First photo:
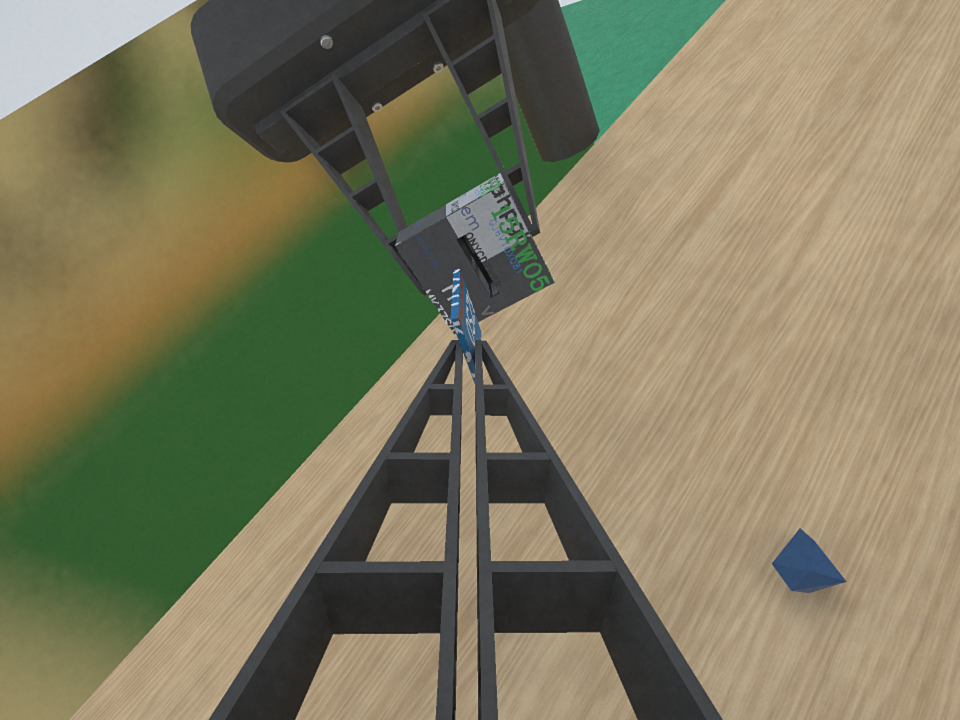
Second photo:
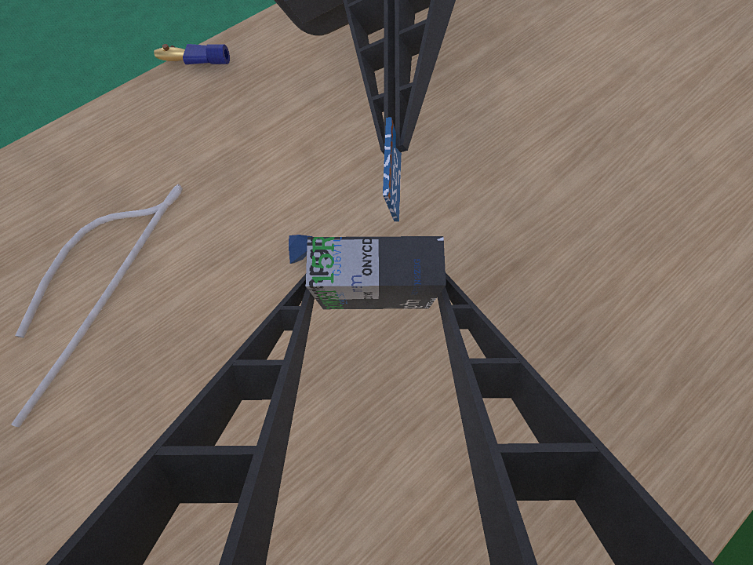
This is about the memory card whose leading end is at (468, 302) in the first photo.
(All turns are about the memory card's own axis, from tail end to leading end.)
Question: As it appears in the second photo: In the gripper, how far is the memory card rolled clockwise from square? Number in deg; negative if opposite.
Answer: 17
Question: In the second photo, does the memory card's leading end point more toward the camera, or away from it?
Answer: toward
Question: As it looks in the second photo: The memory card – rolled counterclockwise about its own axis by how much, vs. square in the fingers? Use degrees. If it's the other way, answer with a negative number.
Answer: -17
